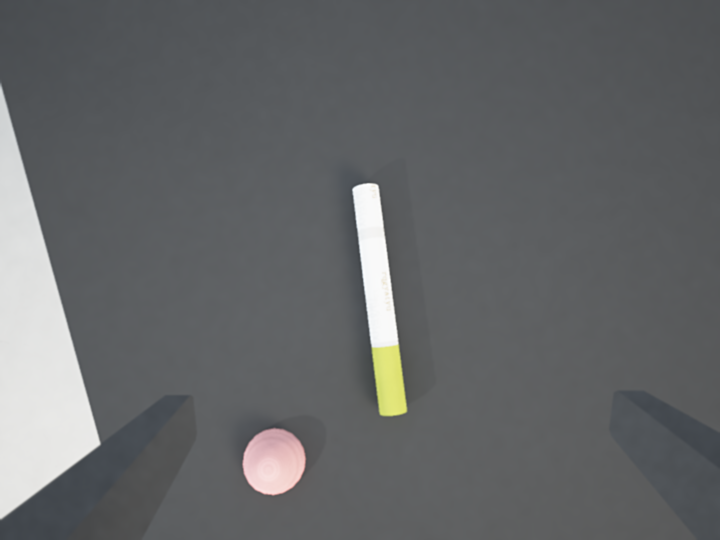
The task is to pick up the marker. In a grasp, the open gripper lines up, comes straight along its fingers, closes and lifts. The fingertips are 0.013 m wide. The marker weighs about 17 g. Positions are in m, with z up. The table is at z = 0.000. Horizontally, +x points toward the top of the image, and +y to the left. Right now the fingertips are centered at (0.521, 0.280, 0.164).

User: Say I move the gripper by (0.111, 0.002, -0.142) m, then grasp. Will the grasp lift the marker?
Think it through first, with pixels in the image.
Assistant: Open fingertips: (286, 180) and (467, 178)
Their height above the table: 0.023 m
Way in: clear.
Between the pads: nothing. They close 0.004 m short of it.
Answer: No
